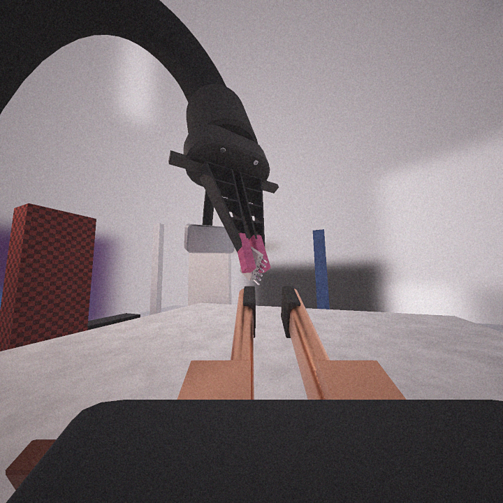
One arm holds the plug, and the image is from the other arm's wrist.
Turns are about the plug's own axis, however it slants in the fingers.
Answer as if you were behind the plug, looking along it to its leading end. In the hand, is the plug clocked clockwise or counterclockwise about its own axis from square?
counterclockwise
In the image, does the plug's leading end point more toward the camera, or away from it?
toward
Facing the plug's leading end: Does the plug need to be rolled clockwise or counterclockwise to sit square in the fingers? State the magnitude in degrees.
5° counterclockwise
